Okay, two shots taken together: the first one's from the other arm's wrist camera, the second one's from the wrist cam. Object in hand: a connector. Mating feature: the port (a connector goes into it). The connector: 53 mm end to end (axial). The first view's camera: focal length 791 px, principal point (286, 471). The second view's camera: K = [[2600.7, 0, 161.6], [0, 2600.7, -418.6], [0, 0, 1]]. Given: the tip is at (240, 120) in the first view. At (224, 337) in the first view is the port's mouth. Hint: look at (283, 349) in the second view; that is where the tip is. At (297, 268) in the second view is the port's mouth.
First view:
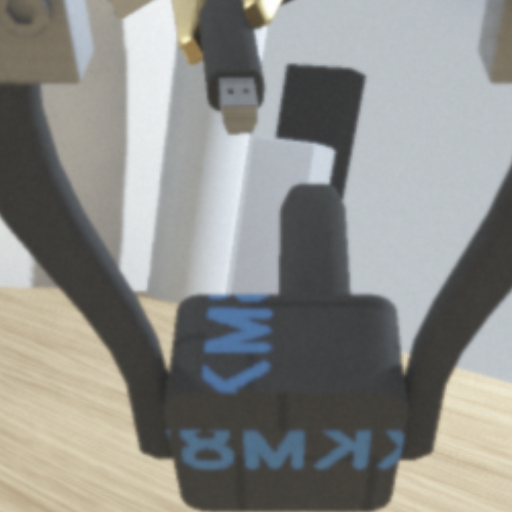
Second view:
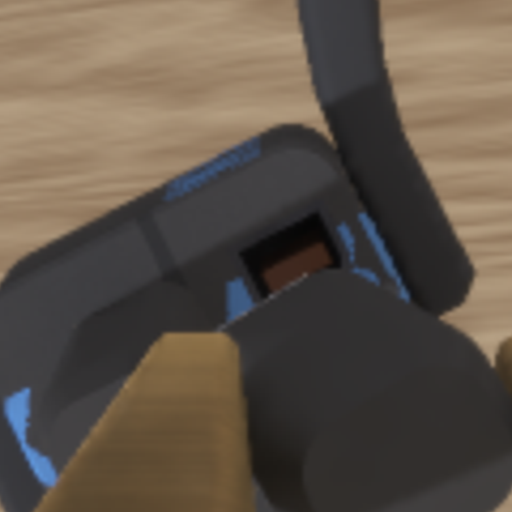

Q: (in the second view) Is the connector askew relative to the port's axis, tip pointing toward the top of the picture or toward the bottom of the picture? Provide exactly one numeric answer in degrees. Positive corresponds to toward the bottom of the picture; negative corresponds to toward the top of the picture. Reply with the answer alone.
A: 3
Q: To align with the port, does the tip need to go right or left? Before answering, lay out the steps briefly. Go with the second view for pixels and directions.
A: Tip at (283, 349), port at (297, 268)
Gap along the axis ≈ 65.7 mm
Pushed straight in, it lands at (275, 235)
Its miss has a component of 21.4 px left
Scale that way ≈ 10.47 px/mm
Offset = 21.4 / 10.47 = 2.0 mm
So: Right
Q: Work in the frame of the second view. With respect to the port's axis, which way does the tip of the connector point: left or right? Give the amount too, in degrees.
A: Left, 6 degrees
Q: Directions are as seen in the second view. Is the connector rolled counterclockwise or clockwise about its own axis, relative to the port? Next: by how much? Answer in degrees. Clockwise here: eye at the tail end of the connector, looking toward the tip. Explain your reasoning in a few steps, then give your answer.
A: Across its tip, its midline runs from (234, 380) to (331, 319)
Matched to the port, that would run from (233, 377) to (333, 322)
So it's rolled about 3° counterclockwise
So: Counterclockwise, 3 degrees
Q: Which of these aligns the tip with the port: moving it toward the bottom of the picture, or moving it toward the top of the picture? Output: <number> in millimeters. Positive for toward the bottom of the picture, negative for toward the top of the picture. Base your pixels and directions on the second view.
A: 3.2
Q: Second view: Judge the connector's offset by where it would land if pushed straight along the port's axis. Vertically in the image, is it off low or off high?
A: High
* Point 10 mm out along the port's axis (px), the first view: (227, 300)
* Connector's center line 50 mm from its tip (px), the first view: (224, 17)
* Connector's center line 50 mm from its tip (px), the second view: (400, 458)
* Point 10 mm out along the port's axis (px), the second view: (299, 283)
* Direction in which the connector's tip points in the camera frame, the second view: [-0.08, 0.18, 0.98]
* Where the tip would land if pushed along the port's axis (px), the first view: (225, 322)
